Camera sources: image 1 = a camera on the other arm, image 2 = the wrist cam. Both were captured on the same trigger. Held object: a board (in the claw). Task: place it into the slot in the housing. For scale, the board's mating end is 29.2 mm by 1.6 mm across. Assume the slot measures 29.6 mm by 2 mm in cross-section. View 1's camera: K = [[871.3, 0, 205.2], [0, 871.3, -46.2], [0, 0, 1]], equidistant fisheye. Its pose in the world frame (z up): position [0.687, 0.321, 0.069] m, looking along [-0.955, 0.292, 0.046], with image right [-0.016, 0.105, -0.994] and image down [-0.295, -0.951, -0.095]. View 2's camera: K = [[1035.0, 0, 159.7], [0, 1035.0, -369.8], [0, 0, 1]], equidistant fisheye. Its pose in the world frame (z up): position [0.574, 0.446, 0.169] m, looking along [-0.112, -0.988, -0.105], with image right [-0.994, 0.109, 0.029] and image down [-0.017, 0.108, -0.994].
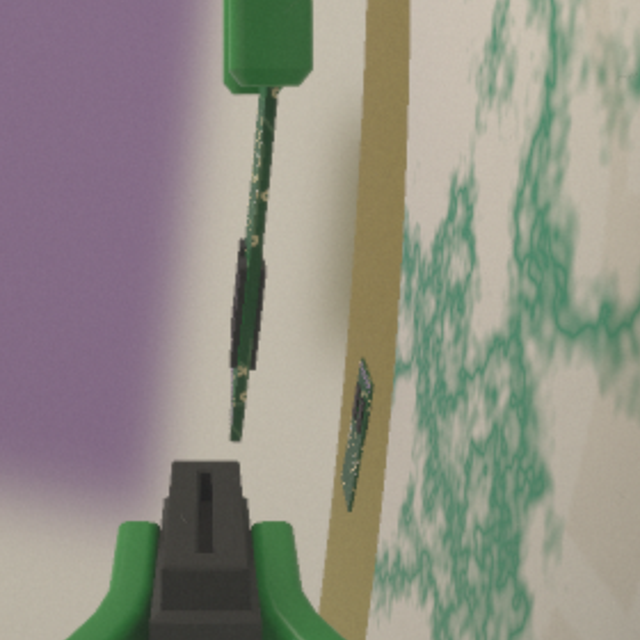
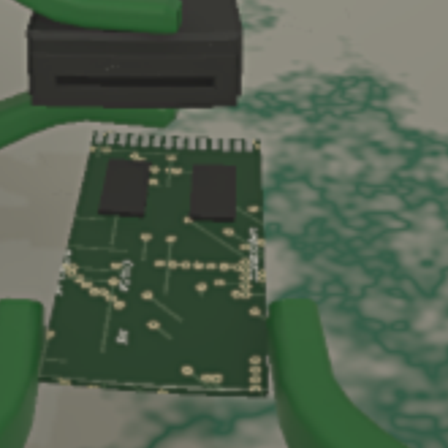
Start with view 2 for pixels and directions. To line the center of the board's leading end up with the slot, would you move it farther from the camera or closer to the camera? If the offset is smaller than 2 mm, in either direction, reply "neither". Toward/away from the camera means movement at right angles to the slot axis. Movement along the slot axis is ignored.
closer

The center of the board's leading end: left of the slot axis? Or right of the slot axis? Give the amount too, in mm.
right, 7.8 mm

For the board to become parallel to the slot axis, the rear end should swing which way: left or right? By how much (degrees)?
right, 4°

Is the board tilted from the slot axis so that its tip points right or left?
right

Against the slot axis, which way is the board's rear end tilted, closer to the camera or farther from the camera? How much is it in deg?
farther, 5°

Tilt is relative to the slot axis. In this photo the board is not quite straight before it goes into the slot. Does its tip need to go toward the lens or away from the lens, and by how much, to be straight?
Away from the lens, 5°

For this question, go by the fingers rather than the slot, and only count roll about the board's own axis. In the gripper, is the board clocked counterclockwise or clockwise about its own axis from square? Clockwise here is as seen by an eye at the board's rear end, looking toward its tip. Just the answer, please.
clockwise
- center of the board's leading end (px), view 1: (235, 404)
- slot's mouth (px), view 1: (205, 506)
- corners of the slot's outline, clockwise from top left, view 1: (199, 470), (211, 470), (213, 551), (198, 551)
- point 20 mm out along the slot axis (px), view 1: (205, 385)
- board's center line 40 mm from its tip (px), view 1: (262, 152)
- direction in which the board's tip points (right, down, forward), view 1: [-0.09, 0.99, -0.12]
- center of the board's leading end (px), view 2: (177, 139)
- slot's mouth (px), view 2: (133, 82)
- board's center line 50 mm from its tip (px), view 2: (157, 331)
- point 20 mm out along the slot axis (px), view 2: (131, 131)
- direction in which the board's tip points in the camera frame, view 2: [0.07, -0.10, 0.99]
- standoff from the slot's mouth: 14.4 mm
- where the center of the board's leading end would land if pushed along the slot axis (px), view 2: (175, 104)
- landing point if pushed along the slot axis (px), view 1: (234, 486)
